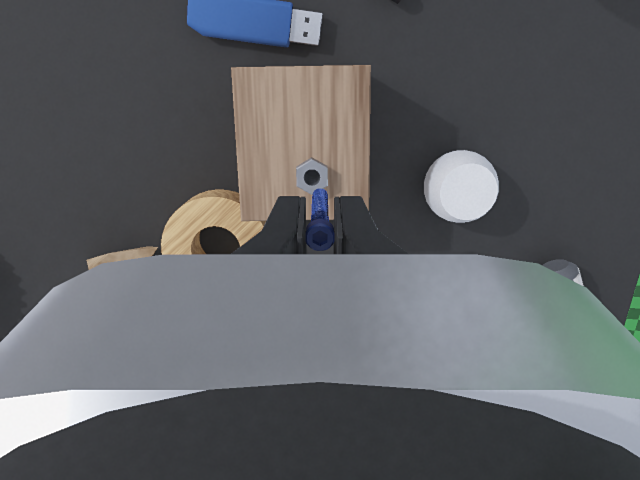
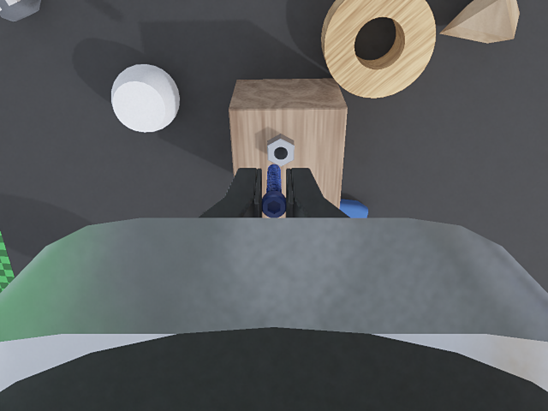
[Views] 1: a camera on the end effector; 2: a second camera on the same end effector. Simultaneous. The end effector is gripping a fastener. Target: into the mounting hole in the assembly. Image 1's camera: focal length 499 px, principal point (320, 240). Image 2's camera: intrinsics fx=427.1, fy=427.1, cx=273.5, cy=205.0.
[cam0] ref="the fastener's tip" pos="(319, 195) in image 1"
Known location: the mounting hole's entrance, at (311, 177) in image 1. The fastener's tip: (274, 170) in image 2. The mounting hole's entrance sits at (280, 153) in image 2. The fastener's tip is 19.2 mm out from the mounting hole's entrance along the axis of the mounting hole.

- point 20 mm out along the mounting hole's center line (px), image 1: (311, 188)
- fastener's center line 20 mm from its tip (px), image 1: (319, 219)
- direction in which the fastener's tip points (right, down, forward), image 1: [0.00, -0.42, 0.91]
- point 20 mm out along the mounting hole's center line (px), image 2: (281, 176)
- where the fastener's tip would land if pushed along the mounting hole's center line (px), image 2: (274, 147)
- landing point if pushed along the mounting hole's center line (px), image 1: (319, 184)
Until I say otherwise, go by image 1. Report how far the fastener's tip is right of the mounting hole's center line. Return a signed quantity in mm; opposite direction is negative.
+2.7
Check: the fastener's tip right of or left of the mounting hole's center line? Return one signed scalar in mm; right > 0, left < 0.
+2.7
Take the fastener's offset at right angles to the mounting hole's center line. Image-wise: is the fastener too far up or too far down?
Too far down
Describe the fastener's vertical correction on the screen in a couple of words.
Move it up
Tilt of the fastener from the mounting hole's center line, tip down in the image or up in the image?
up
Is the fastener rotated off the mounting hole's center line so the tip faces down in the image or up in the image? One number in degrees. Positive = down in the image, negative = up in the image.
-8
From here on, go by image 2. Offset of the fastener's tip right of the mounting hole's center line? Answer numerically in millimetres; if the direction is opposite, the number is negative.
-2.6
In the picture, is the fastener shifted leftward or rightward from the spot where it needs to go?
It's shifted leftward.
